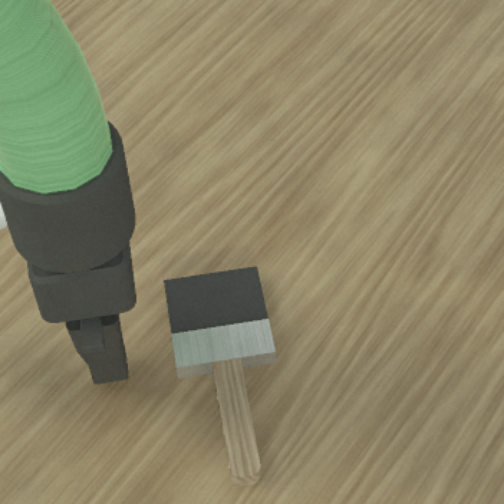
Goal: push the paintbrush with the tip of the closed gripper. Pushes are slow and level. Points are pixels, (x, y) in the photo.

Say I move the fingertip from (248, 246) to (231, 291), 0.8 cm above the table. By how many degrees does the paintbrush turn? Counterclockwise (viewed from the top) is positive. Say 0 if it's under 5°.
0
